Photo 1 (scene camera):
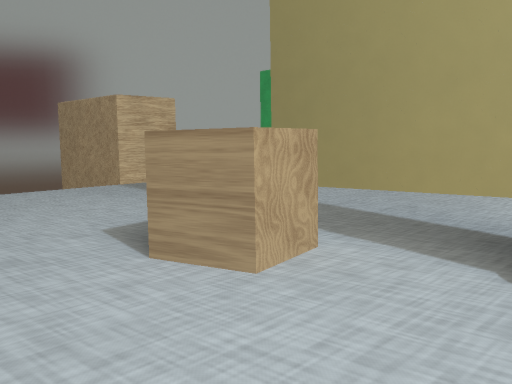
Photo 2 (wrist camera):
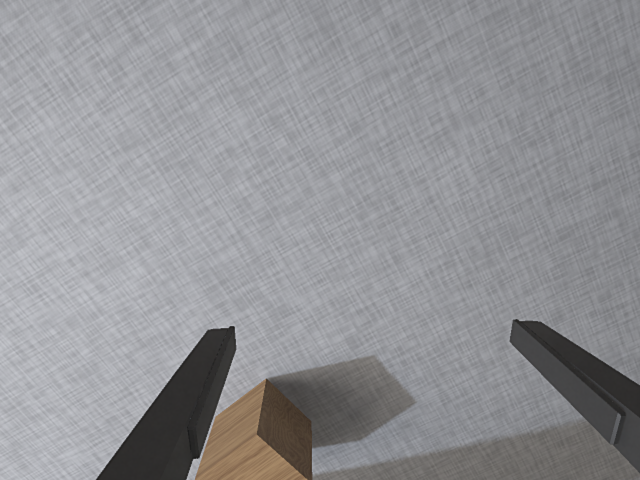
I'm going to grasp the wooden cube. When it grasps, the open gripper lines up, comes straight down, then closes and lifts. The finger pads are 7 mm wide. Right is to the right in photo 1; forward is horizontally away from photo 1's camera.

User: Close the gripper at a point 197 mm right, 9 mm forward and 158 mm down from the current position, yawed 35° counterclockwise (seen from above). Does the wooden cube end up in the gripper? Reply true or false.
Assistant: true
